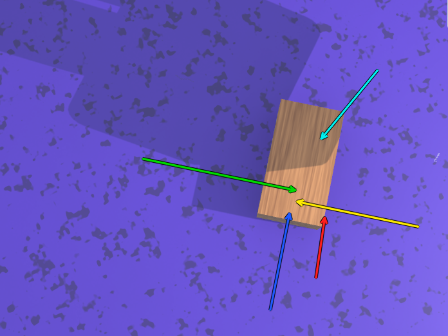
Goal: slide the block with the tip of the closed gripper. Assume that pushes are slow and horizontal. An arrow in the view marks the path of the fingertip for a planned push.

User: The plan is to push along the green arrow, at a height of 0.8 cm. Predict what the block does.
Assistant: It slides, and turns counterclockwise by about 35° (seen from above).
